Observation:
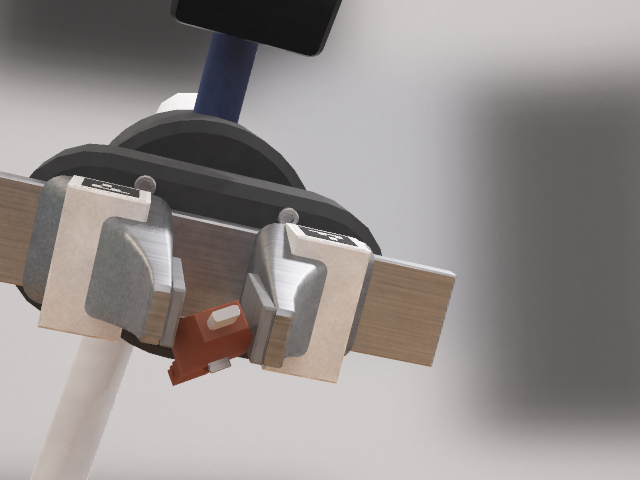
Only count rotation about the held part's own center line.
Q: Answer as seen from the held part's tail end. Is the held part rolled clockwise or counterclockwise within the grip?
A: clockwise
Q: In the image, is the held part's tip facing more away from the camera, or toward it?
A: toward
